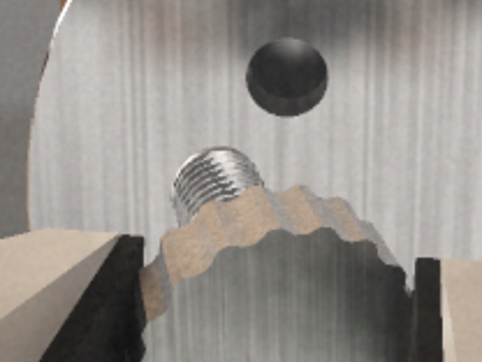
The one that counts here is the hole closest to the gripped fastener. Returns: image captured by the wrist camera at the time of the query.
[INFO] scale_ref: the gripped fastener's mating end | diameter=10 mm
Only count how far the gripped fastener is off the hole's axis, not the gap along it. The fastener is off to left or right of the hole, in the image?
Left
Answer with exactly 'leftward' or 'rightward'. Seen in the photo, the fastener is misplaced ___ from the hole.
leftward
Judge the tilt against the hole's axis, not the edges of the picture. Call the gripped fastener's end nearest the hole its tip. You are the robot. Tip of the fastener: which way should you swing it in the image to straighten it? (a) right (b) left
a
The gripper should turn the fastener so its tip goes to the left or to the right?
So the tip goes to the right.
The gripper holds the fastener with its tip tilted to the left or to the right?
The tip is tilted to the left.
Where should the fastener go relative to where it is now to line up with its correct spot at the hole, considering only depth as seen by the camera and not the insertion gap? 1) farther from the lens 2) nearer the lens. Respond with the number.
2
